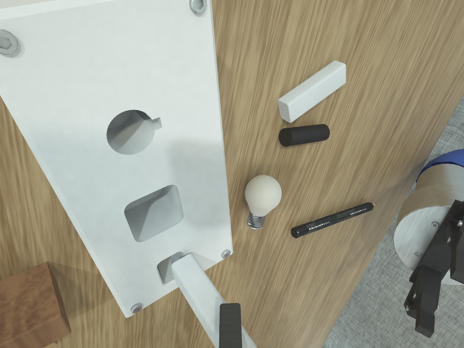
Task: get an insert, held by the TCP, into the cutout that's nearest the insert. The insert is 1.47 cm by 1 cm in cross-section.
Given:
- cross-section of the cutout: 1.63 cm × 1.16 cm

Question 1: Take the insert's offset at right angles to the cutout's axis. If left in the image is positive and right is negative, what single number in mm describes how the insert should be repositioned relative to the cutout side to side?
+3.9 mm
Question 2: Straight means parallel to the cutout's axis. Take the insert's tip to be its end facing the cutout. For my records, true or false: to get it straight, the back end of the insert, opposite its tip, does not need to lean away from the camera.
True
